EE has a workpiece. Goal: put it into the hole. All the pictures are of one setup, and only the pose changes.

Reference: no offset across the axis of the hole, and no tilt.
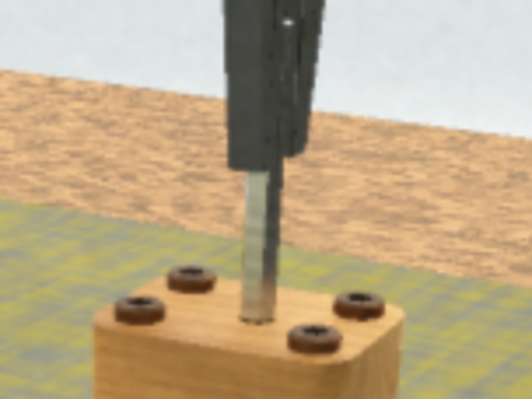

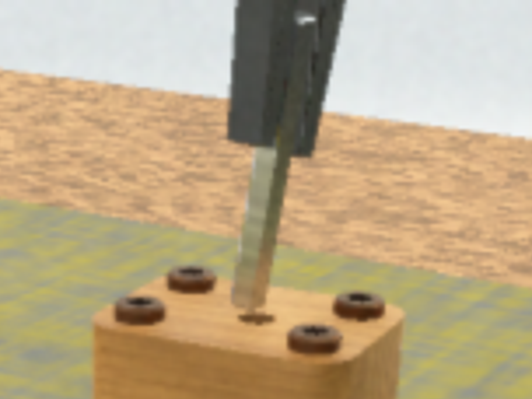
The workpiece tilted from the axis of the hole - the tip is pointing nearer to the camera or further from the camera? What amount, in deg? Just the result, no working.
Further, 4°
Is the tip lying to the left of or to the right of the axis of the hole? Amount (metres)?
Left, 0.0013 m
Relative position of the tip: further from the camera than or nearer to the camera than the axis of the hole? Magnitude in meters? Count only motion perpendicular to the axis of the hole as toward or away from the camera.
Further, 0.0025 m

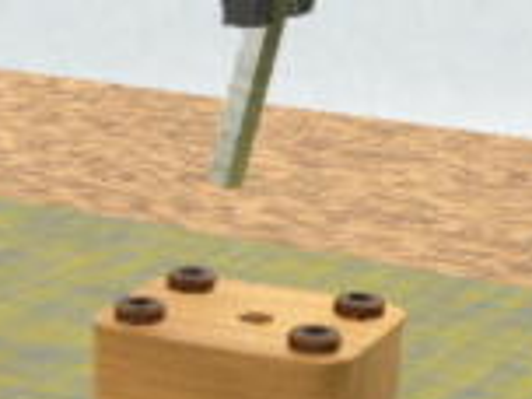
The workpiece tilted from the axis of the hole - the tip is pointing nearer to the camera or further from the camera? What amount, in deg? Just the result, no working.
Further, 6°
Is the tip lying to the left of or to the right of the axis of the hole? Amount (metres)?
Left, 0.0047 m
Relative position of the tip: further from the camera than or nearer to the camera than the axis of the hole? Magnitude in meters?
Nearer, 0.0015 m

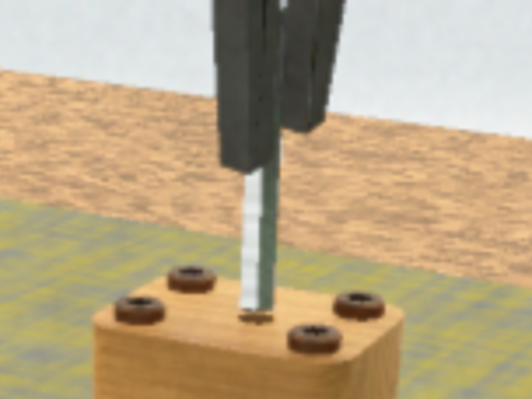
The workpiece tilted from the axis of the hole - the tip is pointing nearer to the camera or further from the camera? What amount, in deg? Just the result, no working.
Nearer, 14°
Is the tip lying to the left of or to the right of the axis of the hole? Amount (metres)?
0.0000 m
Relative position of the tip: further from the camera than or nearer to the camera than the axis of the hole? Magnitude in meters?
0.0000 m
